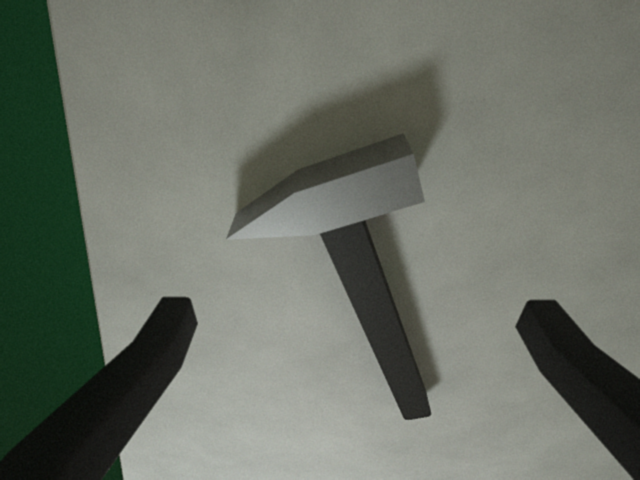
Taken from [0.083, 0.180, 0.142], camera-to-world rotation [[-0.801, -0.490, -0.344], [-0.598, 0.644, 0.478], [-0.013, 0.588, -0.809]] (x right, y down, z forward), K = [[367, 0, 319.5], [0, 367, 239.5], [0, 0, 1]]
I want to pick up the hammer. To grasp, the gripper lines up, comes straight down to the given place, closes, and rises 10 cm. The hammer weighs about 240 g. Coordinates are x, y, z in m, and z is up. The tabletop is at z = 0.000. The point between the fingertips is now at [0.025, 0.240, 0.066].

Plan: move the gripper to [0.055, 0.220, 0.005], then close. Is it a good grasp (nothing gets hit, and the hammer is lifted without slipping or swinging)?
No
